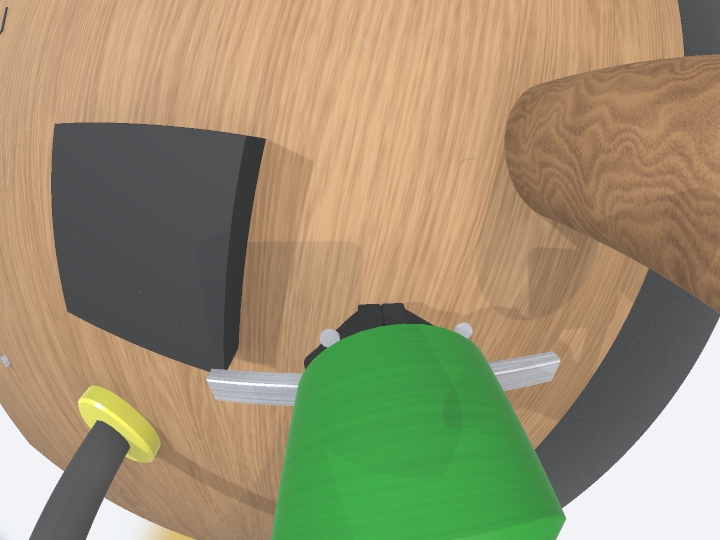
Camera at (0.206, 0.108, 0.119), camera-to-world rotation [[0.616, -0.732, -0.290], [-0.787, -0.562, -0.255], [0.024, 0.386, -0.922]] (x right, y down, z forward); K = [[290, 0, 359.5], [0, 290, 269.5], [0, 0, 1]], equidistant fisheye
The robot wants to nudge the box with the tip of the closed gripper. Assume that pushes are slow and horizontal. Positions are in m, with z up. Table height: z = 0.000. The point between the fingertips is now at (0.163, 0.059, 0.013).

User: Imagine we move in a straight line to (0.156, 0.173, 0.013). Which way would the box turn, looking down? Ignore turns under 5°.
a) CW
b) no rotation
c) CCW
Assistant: c

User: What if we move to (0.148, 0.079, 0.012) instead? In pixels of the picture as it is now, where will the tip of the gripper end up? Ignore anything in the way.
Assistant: (322, 310)
